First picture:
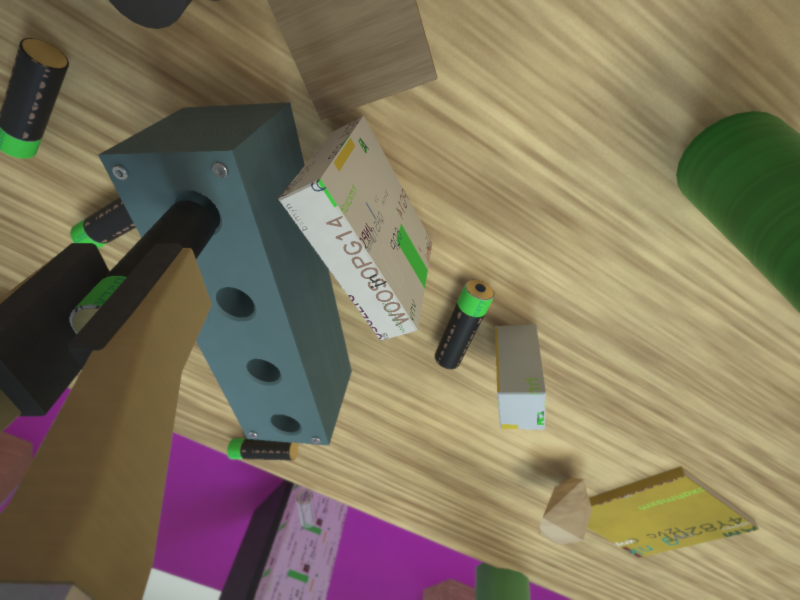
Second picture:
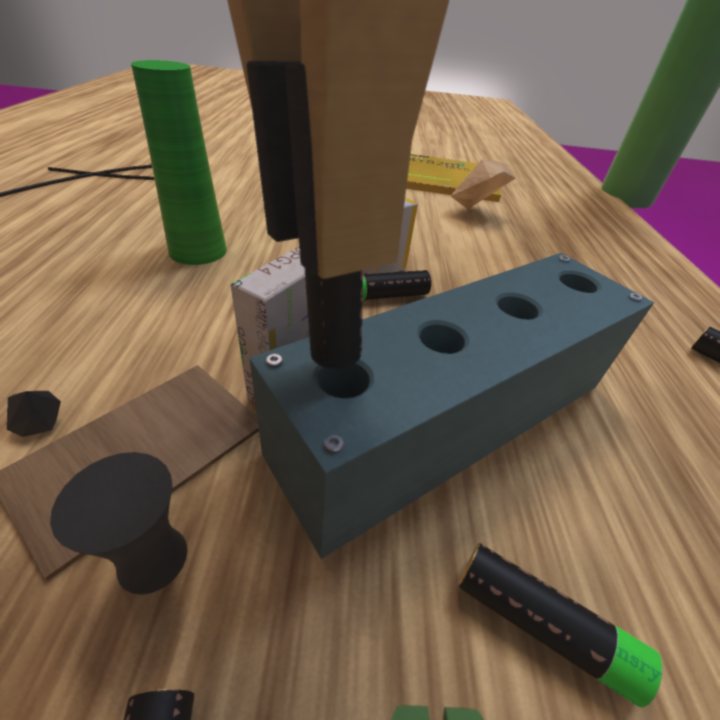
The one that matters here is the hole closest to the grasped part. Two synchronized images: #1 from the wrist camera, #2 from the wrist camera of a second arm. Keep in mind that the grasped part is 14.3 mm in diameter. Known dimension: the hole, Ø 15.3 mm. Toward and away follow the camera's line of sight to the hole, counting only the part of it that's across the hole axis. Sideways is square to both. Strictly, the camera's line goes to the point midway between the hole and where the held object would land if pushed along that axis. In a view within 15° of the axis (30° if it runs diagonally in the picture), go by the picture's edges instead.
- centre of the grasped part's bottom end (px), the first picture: (193, 220)
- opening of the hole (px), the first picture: (195, 213)
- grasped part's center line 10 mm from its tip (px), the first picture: (179, 237)
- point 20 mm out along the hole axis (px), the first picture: (160, 246)
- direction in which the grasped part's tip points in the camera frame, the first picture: [0.02, -0.62, 0.79]
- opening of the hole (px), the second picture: (344, 376)
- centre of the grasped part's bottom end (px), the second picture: (336, 354)
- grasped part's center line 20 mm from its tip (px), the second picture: (334, 289)
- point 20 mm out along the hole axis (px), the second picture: (348, 320)
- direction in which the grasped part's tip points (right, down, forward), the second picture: [-0.01, 0.80, 0.60]
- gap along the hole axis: 6.5 mm
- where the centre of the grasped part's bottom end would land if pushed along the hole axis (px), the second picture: (335, 370)
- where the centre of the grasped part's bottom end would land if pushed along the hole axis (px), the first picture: (203, 210)
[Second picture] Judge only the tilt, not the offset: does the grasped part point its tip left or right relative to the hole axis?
right
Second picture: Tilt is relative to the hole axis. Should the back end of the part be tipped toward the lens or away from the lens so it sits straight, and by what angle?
Toward the lens, 6°
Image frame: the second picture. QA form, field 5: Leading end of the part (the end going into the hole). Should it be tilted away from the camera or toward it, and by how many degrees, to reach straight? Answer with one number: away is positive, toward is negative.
6°
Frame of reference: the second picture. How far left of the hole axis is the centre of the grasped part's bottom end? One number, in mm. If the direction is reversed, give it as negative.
2.7
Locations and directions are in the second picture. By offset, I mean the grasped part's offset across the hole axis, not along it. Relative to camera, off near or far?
Far
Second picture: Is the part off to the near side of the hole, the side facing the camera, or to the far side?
far
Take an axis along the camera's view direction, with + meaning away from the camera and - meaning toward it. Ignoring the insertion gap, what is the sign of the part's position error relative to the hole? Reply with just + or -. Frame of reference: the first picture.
-
